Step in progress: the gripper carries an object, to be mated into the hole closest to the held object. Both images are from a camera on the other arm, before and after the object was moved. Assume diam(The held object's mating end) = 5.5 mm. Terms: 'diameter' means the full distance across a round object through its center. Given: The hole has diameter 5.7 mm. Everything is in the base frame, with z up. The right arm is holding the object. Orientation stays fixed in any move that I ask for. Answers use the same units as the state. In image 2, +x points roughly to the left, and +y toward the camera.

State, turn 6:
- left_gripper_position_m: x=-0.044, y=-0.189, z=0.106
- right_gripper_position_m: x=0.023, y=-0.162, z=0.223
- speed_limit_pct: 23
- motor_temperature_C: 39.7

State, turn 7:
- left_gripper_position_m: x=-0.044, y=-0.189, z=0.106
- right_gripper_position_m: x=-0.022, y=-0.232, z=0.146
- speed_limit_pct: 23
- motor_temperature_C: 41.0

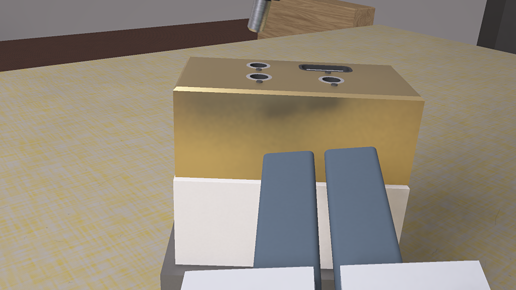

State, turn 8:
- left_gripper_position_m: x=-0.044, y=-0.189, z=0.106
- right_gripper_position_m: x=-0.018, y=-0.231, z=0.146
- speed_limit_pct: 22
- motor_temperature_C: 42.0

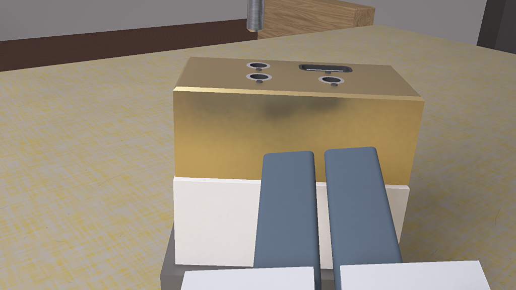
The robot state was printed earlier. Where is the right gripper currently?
x=-0.018, y=-0.231, z=0.146
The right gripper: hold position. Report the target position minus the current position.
x=0.000, y=0.000, z=0.000
